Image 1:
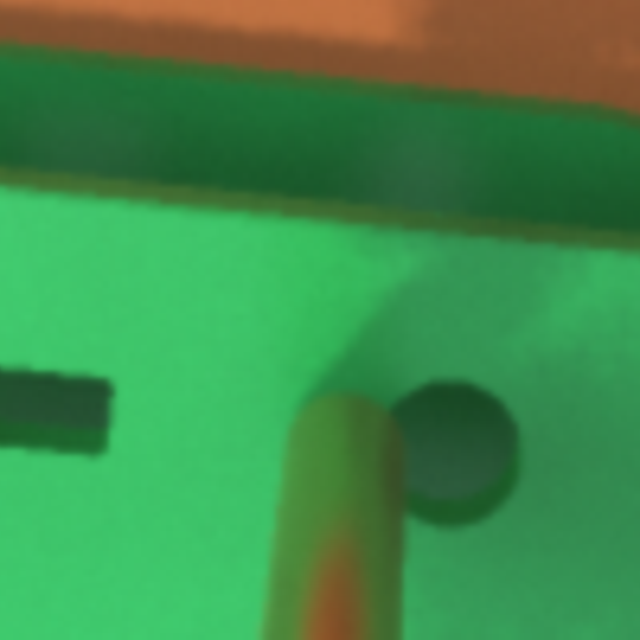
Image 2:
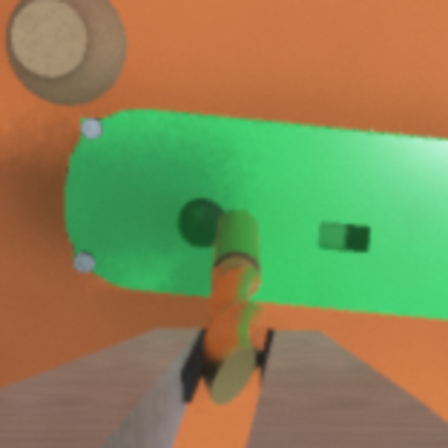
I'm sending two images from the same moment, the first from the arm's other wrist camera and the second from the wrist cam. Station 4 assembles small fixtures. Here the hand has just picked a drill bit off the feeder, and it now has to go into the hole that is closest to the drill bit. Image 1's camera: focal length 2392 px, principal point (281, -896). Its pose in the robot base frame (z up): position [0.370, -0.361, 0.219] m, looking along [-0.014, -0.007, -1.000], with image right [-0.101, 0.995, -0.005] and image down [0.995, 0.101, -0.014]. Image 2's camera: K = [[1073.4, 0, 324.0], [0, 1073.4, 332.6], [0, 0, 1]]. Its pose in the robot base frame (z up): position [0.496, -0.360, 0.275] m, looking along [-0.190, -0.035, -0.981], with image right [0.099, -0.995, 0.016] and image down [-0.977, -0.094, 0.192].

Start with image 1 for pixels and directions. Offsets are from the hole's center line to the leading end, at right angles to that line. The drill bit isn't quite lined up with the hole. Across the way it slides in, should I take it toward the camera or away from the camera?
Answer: away
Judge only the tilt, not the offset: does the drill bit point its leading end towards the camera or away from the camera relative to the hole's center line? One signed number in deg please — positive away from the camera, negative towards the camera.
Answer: 6
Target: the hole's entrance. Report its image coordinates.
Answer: (449, 453)
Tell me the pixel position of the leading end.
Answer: (345, 451)
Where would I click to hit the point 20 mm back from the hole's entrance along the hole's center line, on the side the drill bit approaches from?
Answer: (468, 611)
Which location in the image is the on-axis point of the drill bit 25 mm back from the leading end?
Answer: (333, 618)
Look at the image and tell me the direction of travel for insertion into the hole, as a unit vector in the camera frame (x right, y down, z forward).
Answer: [0.01, 0.01, 1.00]
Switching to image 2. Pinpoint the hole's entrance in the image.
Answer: (202, 223)
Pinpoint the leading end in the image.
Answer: (237, 228)
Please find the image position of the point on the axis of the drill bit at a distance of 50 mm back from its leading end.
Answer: (236, 281)
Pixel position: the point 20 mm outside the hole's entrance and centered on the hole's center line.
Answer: (192, 232)
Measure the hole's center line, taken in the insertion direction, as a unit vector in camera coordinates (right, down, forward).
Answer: [-0.02, -0.19, 0.98]
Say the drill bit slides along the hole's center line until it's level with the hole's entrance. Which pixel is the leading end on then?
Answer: (238, 228)
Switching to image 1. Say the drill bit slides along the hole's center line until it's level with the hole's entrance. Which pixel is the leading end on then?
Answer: (345, 439)
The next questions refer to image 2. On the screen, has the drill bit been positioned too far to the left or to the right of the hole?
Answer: It has been positioned too far to the right.
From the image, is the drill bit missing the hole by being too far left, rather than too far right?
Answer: No
